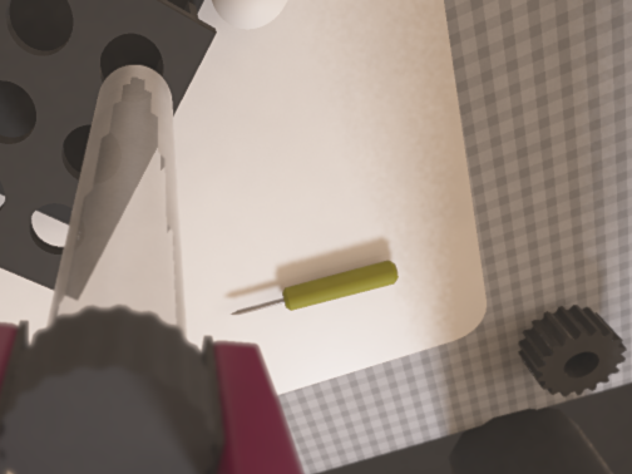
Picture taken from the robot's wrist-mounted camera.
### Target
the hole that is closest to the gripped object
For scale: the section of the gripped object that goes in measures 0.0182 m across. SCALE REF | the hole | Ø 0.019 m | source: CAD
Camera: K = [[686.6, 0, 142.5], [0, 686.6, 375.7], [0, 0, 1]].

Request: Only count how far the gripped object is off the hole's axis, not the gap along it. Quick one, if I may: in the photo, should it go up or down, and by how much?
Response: Down, 2.2 mm
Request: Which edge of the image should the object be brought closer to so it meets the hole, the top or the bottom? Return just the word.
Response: bottom
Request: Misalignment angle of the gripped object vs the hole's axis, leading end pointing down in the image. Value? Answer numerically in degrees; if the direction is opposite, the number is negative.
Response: 0
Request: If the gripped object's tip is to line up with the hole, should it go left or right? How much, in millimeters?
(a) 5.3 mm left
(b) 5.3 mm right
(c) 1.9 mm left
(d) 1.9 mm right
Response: c
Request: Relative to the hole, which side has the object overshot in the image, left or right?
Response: Right
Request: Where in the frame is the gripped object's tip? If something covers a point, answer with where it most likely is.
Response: (135, 103)
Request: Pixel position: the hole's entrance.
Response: (131, 68)
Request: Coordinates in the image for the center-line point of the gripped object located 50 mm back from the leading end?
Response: (128, 184)
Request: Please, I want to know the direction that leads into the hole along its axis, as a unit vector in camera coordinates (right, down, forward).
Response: [0.01, -0.62, 0.79]
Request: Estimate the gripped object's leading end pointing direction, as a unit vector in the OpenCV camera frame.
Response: [0.01, -0.62, 0.79]
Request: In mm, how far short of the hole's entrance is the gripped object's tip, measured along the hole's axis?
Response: Unclear from nearly end-on: probably 35 to 58 mm. A look from the side would settle it.
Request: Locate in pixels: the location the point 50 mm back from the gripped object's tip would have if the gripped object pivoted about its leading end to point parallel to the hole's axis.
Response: (129, 184)
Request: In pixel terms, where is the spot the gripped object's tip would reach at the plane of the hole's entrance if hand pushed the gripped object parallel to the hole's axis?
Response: (137, 60)
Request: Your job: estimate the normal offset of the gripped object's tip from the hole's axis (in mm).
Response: 2.9 mm
